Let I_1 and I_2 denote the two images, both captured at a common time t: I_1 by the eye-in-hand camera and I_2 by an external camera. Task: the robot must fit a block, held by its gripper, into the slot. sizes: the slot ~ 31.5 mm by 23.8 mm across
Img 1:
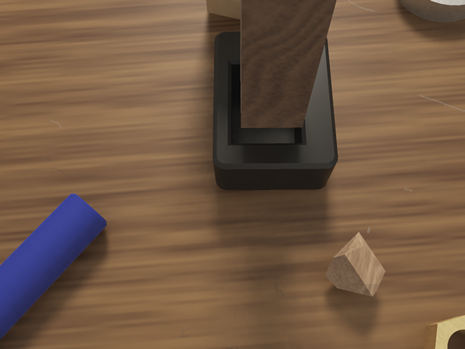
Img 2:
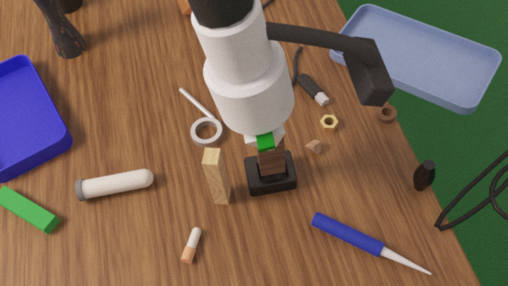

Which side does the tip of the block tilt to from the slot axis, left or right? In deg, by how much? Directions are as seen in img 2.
0°

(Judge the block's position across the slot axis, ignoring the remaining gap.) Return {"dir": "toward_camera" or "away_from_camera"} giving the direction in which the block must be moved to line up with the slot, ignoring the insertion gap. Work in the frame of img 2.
{"dir": "toward_camera"}

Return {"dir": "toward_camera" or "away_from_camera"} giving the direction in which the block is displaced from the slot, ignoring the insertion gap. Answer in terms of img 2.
{"dir": "away_from_camera"}

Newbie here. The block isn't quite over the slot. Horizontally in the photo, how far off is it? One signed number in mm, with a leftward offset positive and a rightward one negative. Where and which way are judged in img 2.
+1 mm

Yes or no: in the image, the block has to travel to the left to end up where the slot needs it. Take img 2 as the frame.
No
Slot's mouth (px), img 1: (265, 100)
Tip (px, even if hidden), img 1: (270, 92)
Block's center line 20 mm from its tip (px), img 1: (274, 56)
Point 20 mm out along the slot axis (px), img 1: (269, 66)
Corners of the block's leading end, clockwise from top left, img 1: (242, 60), (295, 59), (299, 126), (243, 126)
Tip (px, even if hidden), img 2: (271, 166)
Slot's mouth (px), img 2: (272, 169)
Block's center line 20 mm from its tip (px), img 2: (271, 157)
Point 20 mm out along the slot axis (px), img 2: (271, 160)
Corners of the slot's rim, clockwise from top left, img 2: (257, 163), (284, 158), (288, 176), (260, 181)
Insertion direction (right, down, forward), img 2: [0.07, 0.54, 0.84]
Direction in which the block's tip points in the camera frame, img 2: [0.07, 0.54, 0.84]
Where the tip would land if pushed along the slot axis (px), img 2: (272, 168)
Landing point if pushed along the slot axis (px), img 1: (269, 99)
